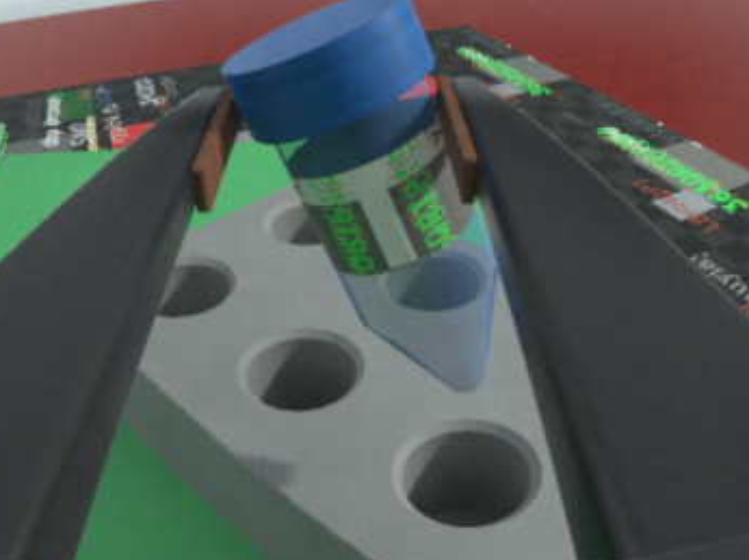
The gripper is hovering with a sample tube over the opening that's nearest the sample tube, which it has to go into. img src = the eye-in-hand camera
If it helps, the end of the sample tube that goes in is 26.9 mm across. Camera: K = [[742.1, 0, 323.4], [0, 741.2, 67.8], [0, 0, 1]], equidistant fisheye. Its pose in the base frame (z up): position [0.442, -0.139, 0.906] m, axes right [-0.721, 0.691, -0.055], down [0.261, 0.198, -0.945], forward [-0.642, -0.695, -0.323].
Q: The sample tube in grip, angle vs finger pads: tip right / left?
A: Right

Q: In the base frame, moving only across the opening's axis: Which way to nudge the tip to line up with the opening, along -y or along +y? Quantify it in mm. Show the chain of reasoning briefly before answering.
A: Move right ≈ 1.4 mm, along [-0.56, 0.83, 0.00]
Move to the far side ≈ -3.8 mm, along [-0.83, -0.56, 0.00]
y: 1.4 × 0.83 + -3.8 × -0.56 = 3.3 mm
Answer: 3.3 mm +y

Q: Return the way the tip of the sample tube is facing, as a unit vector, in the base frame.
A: [-0.19, 0.30, -0.93]

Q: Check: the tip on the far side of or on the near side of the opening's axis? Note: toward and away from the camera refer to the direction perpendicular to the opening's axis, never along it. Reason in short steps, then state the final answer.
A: Tip at [468, 380], opening at [467, 470]
Gap along the axis ≈ 23.6 mm
Pushed straight in, it lands at [461, 457]
Its miss has a component of 12.8 px to the far side
Scale that way ≈ 3.42 px/mm
Offset = 12.8 / 3.42 = 3.7 mm
Answer: Far side

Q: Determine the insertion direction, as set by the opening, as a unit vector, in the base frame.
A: [0.00, 0.00, -1.00]

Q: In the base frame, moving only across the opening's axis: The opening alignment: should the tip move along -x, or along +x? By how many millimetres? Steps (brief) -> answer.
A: Move right ≈ 1.4 mm, along [-0.56, 0.83, 0.00]
Move to the far side ≈ -3.8 mm, along [-0.83, -0.56, 0.00]
x: 1.4 × -0.56 + -3.8 × -0.83 = 2.4 mm
Answer: 2.4 mm +x

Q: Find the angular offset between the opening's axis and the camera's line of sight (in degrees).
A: 40

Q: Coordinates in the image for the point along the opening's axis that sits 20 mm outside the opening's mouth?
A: [473, 407]

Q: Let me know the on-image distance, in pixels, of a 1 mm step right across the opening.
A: 4.7

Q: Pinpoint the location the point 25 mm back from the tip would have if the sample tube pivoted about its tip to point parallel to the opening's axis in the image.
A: [475, 279]
